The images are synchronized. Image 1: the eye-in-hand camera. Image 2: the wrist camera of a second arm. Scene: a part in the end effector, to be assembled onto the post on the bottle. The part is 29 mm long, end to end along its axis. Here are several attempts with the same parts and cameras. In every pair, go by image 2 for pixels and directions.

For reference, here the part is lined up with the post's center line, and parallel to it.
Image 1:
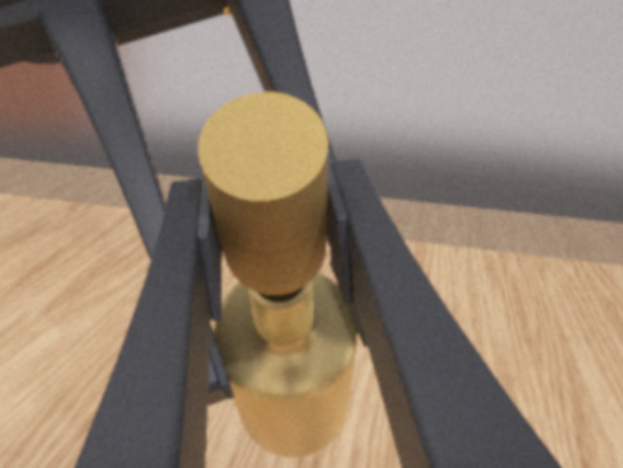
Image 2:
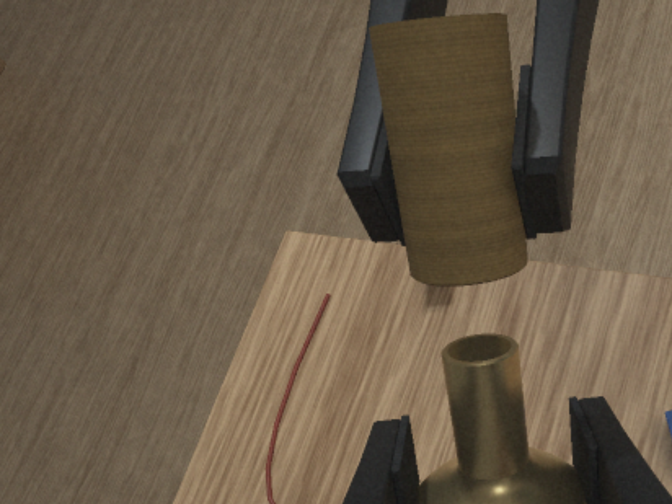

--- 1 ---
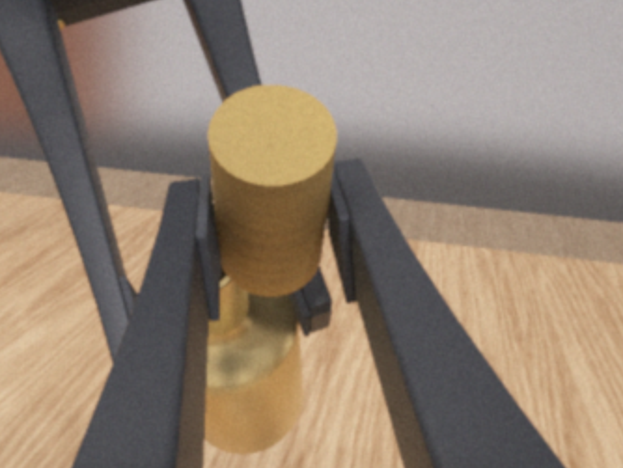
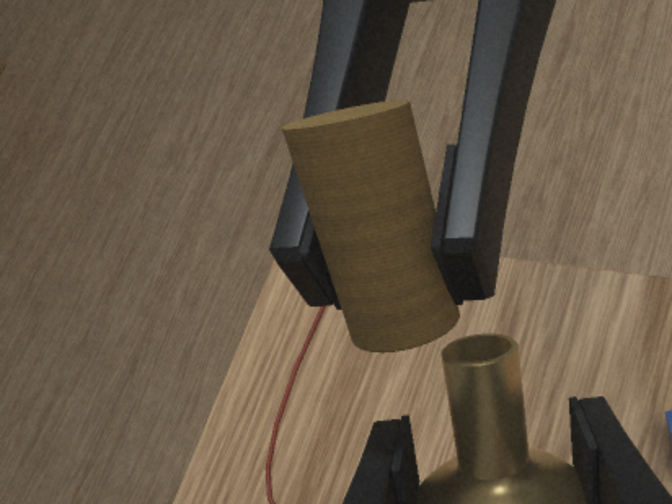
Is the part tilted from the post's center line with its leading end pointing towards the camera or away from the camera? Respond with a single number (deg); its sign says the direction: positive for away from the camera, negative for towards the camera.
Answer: 3

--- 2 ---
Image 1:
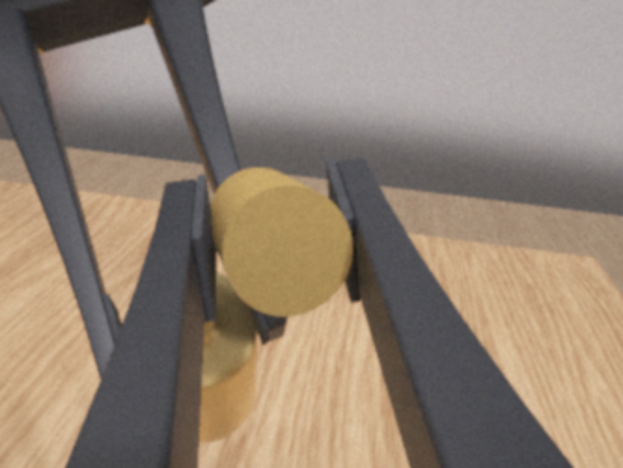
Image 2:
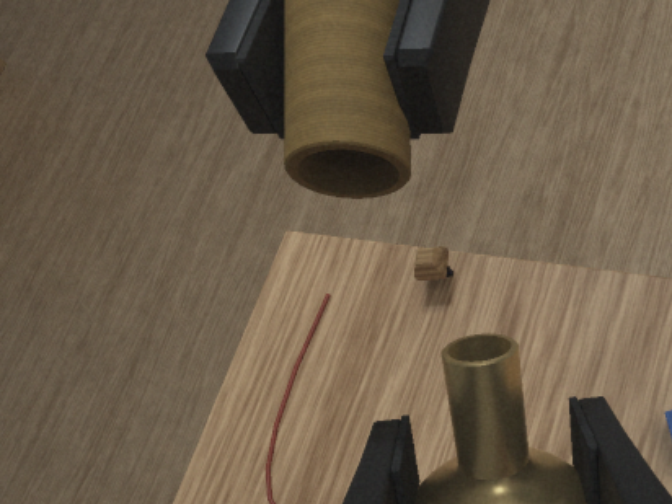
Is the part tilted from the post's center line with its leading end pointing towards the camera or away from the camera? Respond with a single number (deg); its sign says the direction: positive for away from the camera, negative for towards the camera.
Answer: -34
